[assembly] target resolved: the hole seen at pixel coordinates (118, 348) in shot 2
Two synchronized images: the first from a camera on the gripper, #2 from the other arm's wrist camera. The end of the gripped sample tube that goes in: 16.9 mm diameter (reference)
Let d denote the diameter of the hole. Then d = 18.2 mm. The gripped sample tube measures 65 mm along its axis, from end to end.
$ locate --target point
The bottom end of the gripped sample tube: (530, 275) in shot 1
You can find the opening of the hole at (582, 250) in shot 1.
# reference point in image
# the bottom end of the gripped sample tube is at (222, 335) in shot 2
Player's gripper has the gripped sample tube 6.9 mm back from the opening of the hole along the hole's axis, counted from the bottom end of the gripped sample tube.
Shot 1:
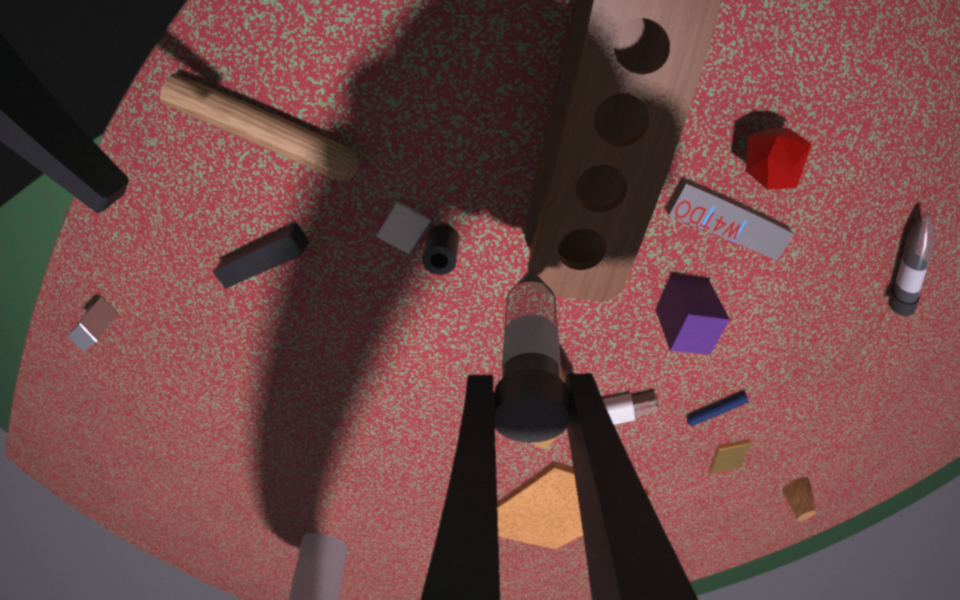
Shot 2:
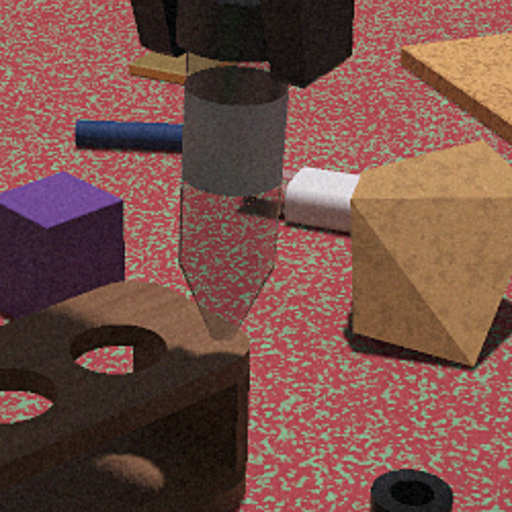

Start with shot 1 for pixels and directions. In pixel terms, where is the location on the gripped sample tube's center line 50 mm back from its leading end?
(531, 379)
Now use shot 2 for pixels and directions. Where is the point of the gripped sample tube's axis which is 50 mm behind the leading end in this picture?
(237, 72)
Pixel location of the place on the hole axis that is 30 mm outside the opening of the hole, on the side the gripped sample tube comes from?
(114, 201)
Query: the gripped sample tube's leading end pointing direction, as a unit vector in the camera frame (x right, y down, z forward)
[-0.01, 0.85, 0.52]
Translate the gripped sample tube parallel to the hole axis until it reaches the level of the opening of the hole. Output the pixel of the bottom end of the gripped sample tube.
(221, 368)
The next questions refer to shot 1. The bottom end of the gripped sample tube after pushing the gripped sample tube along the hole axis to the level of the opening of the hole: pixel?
(529, 264)
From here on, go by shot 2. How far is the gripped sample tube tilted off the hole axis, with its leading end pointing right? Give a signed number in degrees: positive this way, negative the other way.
-2
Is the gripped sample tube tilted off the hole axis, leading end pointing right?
No
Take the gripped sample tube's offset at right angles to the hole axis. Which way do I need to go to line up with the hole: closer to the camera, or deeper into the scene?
Deeper into the scene.
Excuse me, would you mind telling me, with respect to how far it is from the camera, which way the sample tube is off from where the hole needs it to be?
Too near the camera
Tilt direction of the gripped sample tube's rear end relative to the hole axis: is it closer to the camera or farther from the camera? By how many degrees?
Closer, 2 deg
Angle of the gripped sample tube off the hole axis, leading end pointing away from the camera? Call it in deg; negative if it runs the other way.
2
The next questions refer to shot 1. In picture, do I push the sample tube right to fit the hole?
Yes
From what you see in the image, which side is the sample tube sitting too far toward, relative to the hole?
The left
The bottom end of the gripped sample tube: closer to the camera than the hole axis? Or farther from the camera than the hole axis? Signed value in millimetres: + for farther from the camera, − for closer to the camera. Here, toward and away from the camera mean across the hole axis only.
2.6
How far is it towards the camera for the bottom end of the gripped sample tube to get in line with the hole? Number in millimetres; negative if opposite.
2.6
